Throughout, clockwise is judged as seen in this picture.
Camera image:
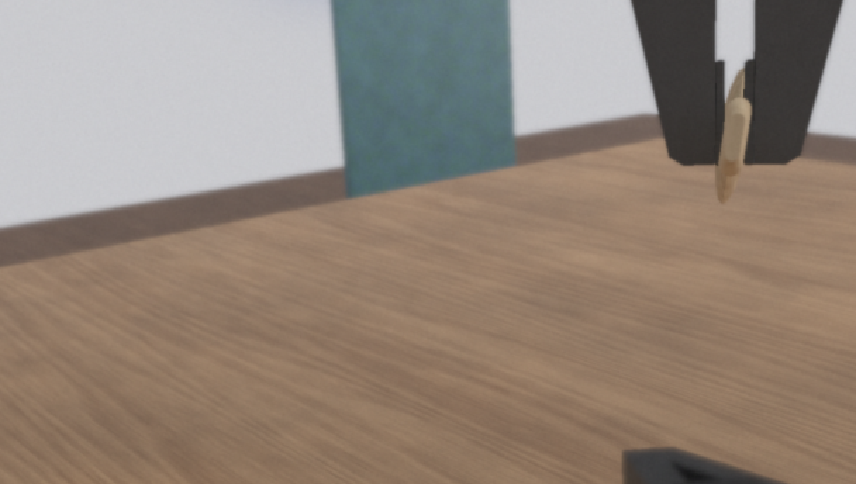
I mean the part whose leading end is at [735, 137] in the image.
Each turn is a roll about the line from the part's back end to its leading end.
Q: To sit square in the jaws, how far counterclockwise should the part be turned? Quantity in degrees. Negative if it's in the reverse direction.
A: 8
